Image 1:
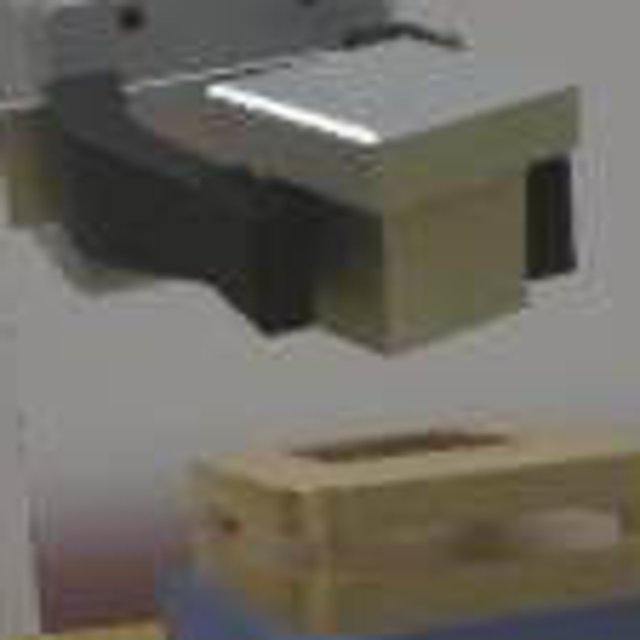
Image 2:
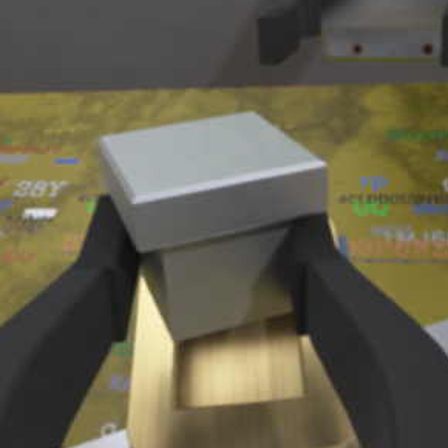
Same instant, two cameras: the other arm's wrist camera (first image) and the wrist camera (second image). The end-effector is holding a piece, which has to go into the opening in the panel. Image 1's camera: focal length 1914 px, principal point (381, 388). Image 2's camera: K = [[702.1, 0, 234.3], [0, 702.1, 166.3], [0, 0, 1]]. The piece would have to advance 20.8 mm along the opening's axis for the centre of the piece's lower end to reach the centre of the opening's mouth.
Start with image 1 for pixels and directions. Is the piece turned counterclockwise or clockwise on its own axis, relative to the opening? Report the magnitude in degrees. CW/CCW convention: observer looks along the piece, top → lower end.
counterclockwise, 21°

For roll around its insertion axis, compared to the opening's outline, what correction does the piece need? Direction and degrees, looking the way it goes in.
Clockwise 21°

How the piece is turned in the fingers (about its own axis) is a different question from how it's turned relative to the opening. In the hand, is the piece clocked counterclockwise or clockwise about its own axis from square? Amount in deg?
counterclockwise, 19°

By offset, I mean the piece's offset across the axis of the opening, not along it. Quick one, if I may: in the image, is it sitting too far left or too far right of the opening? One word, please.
right

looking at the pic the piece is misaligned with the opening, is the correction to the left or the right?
to the left

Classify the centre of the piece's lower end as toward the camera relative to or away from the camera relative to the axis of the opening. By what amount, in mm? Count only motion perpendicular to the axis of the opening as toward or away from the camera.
away, 1 mm

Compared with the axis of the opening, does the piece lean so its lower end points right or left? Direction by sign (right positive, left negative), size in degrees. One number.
-2

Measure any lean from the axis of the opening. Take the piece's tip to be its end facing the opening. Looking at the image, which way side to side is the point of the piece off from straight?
Left

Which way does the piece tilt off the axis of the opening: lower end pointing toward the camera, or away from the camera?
away

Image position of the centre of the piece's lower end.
(400, 308)

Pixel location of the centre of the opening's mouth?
(399, 445)

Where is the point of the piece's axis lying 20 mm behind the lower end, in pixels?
(394, 183)

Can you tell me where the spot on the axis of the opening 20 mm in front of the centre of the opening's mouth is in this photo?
(388, 314)

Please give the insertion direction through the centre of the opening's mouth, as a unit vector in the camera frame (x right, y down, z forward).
[0.09, 0.99, 0.06]

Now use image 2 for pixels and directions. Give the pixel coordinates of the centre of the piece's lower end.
(215, 294)

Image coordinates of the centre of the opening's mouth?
(236, 344)

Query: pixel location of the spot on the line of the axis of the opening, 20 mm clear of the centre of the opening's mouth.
(224, 295)

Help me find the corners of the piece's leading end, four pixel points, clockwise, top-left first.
(142, 279), (250, 254), (295, 310), (172, 342)

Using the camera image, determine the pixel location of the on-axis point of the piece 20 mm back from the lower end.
(208, 214)

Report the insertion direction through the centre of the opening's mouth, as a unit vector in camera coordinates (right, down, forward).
[0.14, 0.73, 0.67]

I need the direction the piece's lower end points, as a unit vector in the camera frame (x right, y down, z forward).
[0.06, 0.93, 0.37]

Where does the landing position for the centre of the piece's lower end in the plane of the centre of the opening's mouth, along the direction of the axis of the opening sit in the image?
(228, 345)

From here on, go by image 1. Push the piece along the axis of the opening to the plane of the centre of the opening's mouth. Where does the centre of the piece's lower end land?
(411, 444)
